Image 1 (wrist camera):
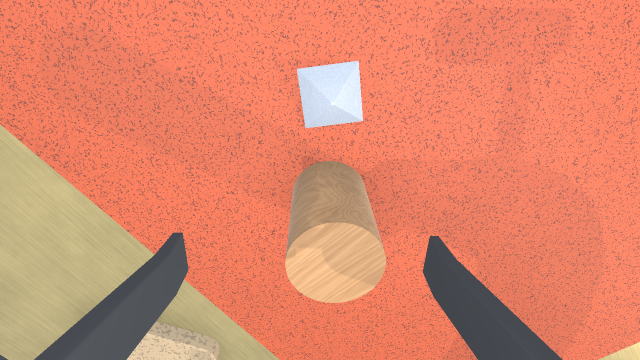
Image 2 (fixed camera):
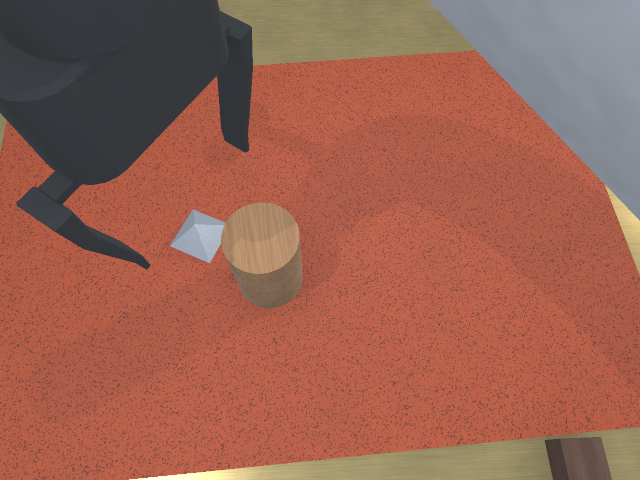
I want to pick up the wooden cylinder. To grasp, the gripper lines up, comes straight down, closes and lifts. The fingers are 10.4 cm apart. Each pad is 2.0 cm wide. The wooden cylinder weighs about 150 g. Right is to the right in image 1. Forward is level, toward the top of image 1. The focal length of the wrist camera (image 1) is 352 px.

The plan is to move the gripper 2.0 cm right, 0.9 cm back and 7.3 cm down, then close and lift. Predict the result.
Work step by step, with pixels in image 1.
Open fingertips: [258, 192] and [422, 195]
Their height above the table: 6.2 cm
Way in: clear.
The fingers overlap it by 2.9 cm from their tips.
They meet a corner or a slope.
That's too steep for friction to hold.
Answer: It slips out as the fingers close.
